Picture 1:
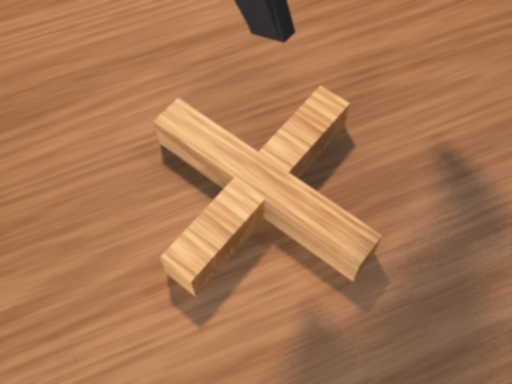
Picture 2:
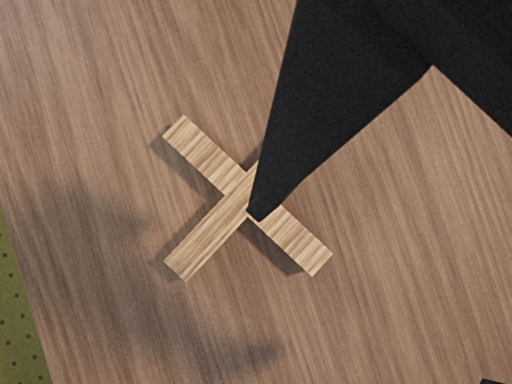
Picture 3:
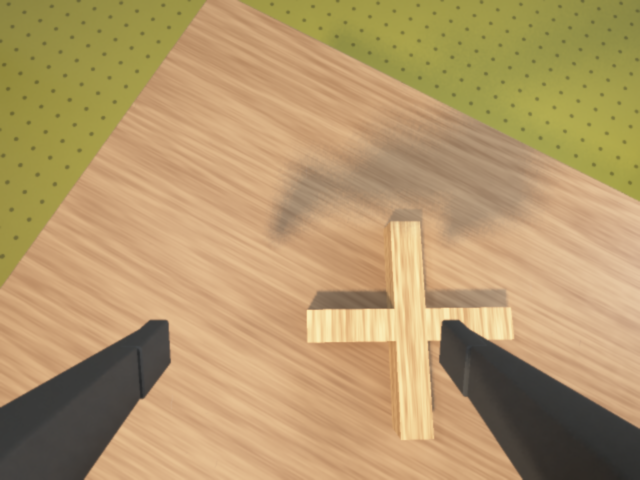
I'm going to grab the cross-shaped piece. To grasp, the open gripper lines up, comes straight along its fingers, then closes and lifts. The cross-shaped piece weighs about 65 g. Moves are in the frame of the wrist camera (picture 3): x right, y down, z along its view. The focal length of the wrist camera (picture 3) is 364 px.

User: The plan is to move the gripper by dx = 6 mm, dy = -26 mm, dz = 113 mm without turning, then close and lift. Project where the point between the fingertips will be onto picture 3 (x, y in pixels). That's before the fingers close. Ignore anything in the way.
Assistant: [321, 257]

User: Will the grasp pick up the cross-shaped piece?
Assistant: No.

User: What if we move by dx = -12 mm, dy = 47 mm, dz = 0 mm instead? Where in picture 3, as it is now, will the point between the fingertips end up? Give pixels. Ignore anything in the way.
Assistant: [276, 465]

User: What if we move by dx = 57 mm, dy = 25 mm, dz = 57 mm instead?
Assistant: [416, 358]

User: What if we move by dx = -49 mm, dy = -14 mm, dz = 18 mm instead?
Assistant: [193, 298]

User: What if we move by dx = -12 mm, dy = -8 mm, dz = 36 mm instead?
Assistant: [283, 303]
